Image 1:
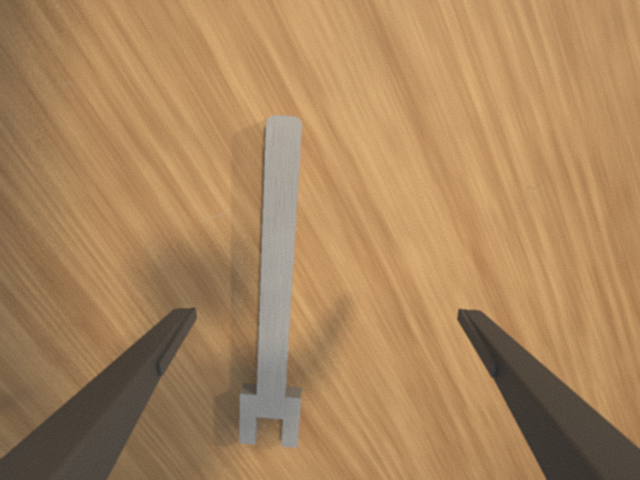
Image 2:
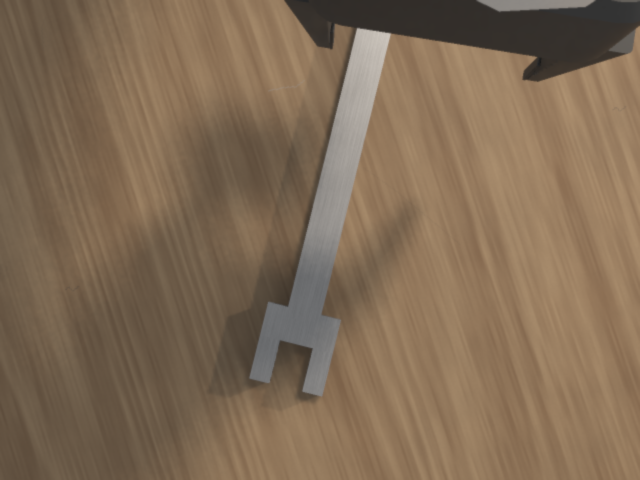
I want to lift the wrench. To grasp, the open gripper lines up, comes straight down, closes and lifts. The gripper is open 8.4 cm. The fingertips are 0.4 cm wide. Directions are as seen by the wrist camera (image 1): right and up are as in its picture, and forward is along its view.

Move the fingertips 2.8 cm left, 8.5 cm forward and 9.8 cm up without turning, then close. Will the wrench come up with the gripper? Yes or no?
No

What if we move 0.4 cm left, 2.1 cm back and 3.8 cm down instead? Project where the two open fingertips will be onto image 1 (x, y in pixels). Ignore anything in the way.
[158, 465] and [469, 469]

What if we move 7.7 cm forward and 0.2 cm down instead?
[242, 288] and [406, 289]
